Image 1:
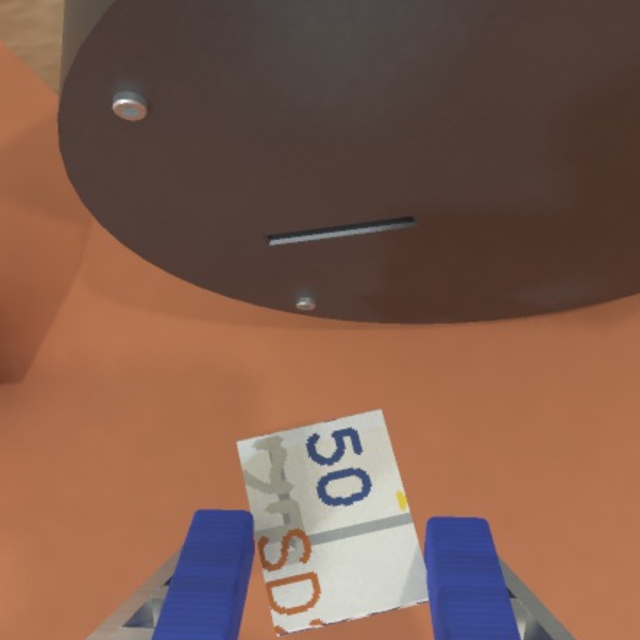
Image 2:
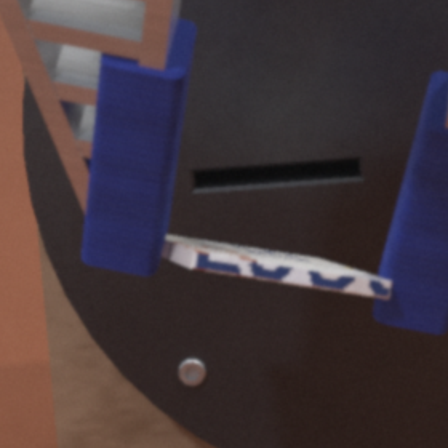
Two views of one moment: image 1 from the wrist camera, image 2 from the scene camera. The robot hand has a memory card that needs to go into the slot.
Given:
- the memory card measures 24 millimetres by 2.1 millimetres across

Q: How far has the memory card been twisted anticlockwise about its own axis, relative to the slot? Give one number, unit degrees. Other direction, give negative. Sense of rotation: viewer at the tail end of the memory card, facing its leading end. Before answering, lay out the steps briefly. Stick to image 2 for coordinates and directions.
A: Across its leading end, its midline runs from [229, 260] to [231, 244]
Matched to the slot, that would run from [231, 260] to [229, 244]
So it's rolled about 16° clockwise
=> -16

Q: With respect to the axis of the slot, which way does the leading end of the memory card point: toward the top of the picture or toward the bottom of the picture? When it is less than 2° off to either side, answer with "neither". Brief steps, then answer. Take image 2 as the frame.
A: Leading end at [230, 252]
30 mm back along its center line: [288, 273]
If it were straight, that would be at [216, 319]
The difference has a component of 42.4 px toward the top of the picture
At about 8.42 px/mm, that's 42.4 / 8.42 = 5.0 mm
Its tail end leans asin(5.0 / 30) = 10° that way, so its leading end points toward the bottom of the picture
=> down

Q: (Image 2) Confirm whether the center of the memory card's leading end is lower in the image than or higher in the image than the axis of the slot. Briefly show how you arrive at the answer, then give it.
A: Leading end at [230, 252], slot at [277, 175]
Gap along the axis ≈ 31.8 mm
Pushed straight in, it lands at [242, 197]
Its miss has a component of 21.9 px toward the bottom of the picture
Scale that way ≈ 6.68 px/mm
Offset = 21.9 / 6.68 = 3.3 mm
=> lower

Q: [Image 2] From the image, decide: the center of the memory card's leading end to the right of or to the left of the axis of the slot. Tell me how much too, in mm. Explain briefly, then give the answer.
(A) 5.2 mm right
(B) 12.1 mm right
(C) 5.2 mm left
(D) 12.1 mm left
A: Leading end at [230, 252], slot at [277, 175]
Gap along the axis ≈ 31.8 mm
Pushed straight in, it lands at [242, 197]
Its miss has a component of 35.1 px to the left
Scale that way ≈ 6.81 px/mm
Offset = 35.1 / 6.81 = 5.2 mm
=> C

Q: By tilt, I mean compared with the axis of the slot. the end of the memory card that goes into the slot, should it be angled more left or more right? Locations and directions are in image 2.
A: right

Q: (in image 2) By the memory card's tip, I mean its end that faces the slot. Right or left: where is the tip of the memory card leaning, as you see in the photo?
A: left

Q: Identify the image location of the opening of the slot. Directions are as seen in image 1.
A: [338, 231]

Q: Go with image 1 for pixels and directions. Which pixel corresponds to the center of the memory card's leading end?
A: [309, 427]

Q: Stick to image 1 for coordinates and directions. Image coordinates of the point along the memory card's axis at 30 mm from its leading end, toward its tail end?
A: [351, 604]

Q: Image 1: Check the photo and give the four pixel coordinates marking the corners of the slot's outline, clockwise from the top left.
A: [265, 237], [411, 217], [414, 224], [270, 243]

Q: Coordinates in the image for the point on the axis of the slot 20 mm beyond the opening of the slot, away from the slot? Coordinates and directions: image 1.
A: [336, 349]

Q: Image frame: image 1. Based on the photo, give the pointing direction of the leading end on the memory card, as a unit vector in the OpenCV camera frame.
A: [-0.21, -0.91, 0.35]

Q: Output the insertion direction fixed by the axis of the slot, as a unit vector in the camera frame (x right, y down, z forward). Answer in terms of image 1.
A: [0.02, -0.99, 0.13]

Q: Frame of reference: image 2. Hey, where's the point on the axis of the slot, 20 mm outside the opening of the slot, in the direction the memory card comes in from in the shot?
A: [272, 207]

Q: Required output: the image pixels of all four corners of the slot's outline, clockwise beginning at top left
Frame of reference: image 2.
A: [193, 172], [359, 160], [360, 177], [194, 189]

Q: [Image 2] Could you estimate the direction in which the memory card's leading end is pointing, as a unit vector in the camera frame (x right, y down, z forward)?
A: [-0.28, 0.07, 0.96]

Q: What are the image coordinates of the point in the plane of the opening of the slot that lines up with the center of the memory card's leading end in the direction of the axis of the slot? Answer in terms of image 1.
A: [312, 242]

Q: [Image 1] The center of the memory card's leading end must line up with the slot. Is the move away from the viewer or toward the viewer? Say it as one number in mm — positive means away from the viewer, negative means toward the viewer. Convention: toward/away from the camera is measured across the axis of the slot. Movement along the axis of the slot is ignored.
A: -4.3

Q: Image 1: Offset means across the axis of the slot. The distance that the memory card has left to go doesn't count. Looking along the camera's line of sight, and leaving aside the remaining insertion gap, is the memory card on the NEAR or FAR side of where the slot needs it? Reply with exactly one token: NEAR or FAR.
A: FAR
